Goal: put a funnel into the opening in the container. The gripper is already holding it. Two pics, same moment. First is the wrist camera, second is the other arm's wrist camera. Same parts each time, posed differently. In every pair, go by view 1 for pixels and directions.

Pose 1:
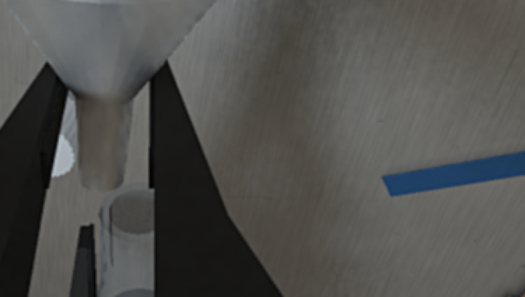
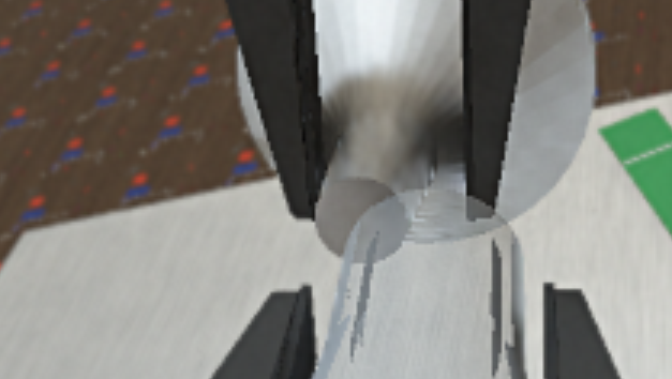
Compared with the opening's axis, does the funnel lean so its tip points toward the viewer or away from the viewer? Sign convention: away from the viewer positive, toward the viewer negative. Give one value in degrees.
-7
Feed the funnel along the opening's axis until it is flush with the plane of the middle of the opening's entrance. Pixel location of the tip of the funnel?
[103, 211]

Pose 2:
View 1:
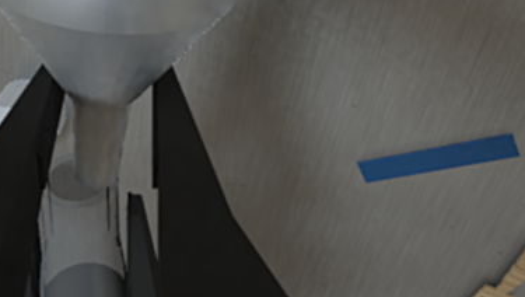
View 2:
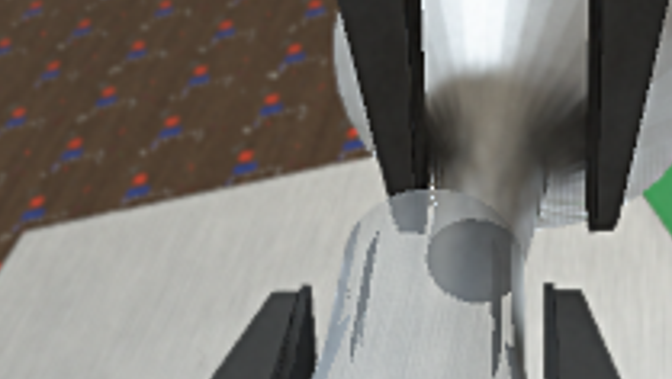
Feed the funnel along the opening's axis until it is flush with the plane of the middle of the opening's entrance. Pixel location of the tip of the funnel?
[96, 178]

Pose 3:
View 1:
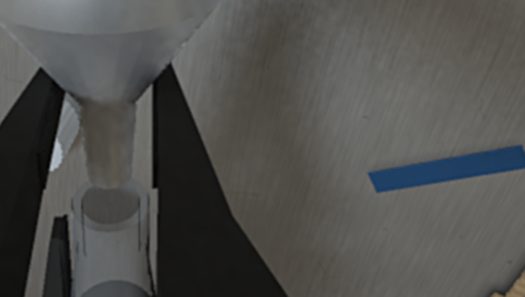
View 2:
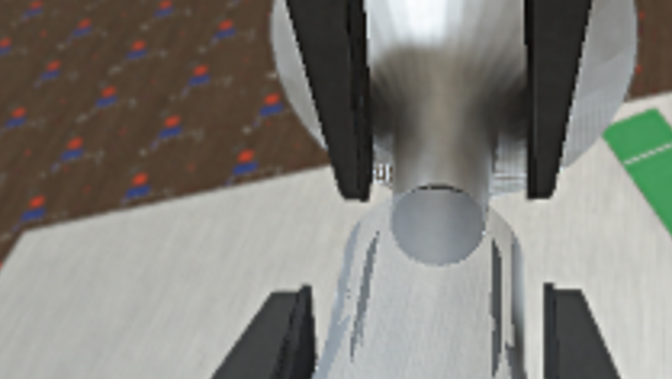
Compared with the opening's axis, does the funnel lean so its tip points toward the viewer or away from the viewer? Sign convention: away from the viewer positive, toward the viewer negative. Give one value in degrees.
0
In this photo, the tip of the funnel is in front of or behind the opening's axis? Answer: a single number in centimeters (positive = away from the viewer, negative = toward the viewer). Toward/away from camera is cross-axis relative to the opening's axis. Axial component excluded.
0.0
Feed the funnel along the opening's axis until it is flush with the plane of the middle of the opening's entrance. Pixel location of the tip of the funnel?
[110, 201]

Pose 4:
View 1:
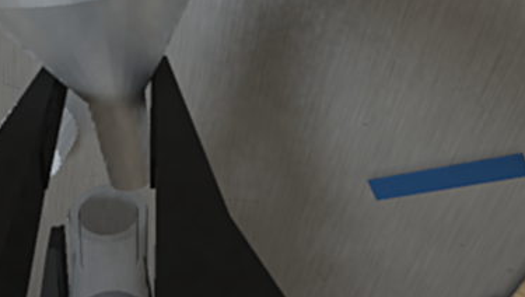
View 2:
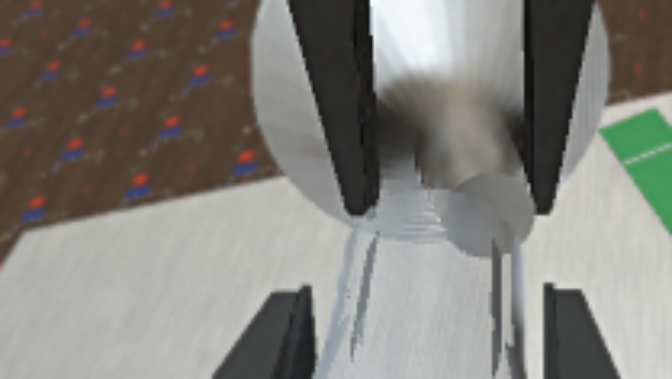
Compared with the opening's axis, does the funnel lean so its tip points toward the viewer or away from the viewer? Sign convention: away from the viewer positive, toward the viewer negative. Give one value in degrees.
-7
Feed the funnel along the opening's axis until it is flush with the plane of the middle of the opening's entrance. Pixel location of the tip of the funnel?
[132, 212]
